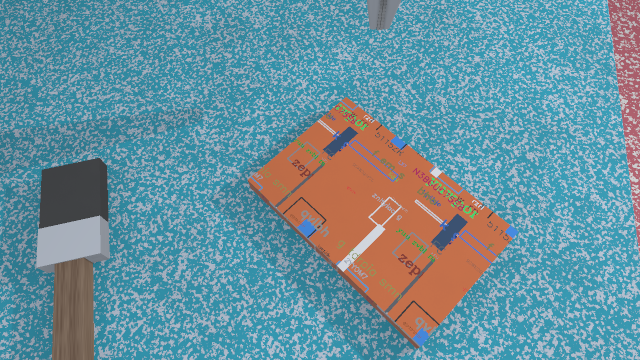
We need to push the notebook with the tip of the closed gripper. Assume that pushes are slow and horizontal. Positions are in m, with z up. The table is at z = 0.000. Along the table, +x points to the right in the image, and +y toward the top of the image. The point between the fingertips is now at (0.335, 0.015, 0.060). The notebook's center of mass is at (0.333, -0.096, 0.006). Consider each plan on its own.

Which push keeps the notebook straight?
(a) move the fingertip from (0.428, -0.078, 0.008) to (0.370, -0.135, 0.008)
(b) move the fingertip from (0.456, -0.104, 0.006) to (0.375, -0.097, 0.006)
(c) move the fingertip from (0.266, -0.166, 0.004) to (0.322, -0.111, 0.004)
(c)

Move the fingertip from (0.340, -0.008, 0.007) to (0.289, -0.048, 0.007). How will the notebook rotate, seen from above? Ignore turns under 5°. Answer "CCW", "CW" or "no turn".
CCW

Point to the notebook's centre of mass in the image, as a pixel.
(377, 208)

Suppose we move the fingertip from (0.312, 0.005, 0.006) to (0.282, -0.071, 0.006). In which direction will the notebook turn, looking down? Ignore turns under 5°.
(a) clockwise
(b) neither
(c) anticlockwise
c

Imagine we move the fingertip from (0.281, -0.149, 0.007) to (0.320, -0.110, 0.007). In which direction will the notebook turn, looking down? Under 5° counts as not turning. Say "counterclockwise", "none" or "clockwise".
none

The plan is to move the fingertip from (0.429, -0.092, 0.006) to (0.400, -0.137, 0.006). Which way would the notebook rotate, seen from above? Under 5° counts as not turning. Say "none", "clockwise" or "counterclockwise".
clockwise

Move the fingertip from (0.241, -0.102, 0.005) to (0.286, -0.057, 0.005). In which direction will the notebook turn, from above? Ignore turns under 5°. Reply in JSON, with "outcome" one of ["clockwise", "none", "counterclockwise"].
{"outcome": "clockwise"}

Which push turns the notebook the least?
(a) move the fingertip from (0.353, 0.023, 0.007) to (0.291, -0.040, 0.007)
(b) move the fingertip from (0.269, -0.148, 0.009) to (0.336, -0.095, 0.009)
(b)

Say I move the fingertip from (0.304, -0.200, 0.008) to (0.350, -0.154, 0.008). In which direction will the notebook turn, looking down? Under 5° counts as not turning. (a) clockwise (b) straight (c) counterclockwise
c

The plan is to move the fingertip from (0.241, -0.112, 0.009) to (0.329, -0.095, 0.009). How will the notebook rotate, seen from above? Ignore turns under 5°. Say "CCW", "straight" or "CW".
CW

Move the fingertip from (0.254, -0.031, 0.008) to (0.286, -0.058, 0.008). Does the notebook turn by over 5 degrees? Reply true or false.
false

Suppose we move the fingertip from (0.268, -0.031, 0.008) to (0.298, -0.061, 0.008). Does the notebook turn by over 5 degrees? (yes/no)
no

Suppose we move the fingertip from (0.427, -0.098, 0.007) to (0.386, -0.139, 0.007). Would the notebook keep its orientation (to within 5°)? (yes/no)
no
